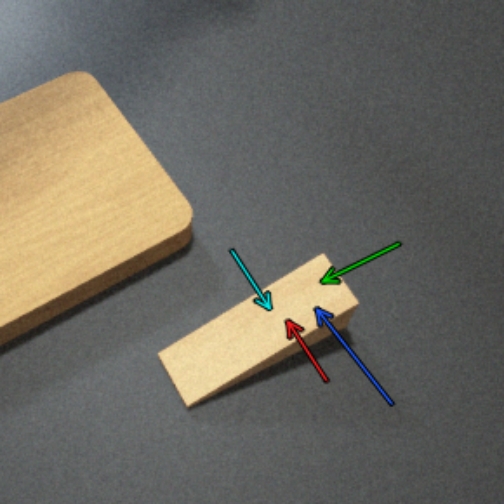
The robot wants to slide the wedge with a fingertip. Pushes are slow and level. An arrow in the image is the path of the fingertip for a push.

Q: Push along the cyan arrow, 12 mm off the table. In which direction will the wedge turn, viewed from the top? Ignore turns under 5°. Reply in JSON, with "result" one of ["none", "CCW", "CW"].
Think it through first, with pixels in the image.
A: The push goes from [231, 250] to [269, 308].
In the image, it goes mostly down.
The center of mass is at [275, 323]. Projected to the push's height, it's at [276, 318].
The push's line passes through the center of mass.
Pushing down, through the center of mass, slides it with almost no turn.
Answer: {"result": "none"}
